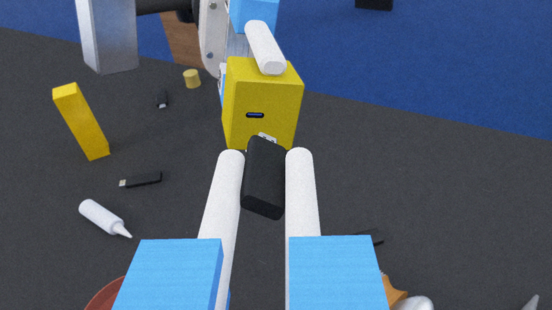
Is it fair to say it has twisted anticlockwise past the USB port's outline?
No
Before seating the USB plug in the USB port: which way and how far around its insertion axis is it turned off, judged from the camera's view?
clockwise 18°
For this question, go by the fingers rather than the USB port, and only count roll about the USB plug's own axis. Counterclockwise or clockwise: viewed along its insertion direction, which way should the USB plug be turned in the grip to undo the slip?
It should be turned counterclockwise in the grip.
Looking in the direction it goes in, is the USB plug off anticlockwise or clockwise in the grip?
clockwise
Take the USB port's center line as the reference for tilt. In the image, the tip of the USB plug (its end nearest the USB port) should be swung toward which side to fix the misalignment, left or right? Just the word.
left
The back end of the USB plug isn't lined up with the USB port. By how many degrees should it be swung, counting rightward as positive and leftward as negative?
+12°
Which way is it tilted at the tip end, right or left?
right
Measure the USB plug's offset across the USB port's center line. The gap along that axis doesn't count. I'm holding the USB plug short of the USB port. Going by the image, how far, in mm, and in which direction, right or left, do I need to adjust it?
1.9 mm, left
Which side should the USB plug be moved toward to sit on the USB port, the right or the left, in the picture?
left
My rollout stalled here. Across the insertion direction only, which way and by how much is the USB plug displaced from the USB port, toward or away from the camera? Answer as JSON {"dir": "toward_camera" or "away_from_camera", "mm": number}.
{"dir": "toward_camera", "mm": 3.7}
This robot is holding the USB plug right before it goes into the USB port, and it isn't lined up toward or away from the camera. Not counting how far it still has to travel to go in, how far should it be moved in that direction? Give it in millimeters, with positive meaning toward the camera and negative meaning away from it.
-3.7 mm
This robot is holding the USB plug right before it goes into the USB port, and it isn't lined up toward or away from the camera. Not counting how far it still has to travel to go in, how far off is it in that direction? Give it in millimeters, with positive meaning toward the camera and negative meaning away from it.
+3.7 mm
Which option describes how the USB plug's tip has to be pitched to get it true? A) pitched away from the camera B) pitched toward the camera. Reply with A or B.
B
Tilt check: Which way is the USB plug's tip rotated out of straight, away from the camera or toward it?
The tip is rotated 6° away from the camera.
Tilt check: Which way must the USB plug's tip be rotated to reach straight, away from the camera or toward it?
The tip must be rotated 6° toward the camera.
